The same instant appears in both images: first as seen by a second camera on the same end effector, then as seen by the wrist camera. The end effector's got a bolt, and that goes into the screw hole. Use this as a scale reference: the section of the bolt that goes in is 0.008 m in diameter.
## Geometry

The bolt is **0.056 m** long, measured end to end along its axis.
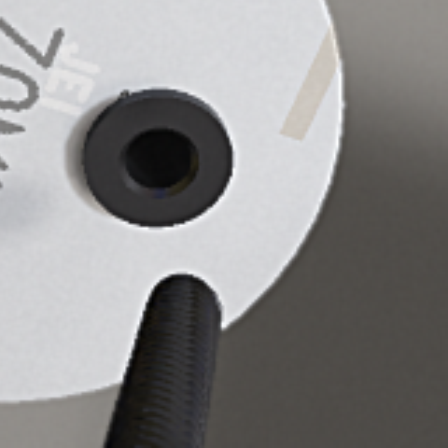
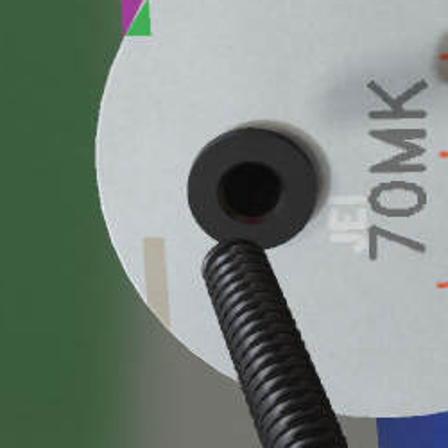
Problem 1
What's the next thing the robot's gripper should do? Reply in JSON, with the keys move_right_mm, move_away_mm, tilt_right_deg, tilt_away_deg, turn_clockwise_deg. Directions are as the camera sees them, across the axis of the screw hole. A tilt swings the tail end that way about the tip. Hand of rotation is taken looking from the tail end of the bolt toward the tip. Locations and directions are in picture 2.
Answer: {"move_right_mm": 1.4, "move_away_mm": 2.5, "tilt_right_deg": -20, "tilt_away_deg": -10, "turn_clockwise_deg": 0}
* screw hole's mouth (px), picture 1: [158, 163]
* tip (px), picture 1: [184, 309]
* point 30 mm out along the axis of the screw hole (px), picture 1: [194, 336]
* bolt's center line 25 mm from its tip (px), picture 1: [159, 419]
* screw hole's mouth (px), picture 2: [251, 193]
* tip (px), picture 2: [232, 261]
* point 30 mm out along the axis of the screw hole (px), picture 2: [238, 316]
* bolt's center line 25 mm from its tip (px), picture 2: [297, 427]
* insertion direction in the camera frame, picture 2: [0.00, -0.28, 0.96]
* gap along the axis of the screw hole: 23 mm
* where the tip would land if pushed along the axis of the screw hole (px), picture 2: [243, 176]
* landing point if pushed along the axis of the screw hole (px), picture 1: [159, 183]

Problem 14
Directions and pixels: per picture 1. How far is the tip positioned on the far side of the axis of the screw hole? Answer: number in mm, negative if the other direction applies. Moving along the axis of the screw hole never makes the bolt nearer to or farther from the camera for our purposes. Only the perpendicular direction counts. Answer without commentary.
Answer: 3

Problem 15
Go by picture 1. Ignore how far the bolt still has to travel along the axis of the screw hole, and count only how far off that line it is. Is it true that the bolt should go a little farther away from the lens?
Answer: No
